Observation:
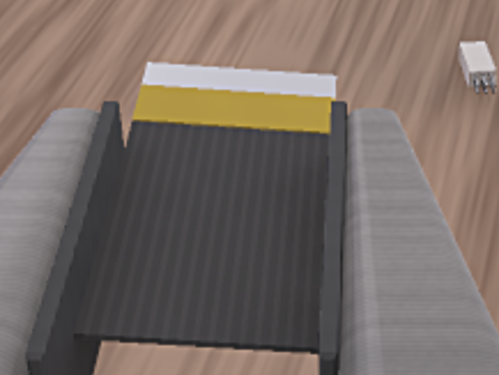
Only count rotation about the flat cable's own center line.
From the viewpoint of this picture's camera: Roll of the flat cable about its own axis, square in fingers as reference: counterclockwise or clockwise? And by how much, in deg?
clockwise, 5°

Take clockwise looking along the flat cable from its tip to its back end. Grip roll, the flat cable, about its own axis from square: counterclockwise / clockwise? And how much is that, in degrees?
counterclockwise, 5°

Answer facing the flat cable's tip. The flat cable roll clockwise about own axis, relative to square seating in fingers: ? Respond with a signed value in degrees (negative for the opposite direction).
-5

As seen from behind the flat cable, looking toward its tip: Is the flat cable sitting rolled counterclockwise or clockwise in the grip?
clockwise
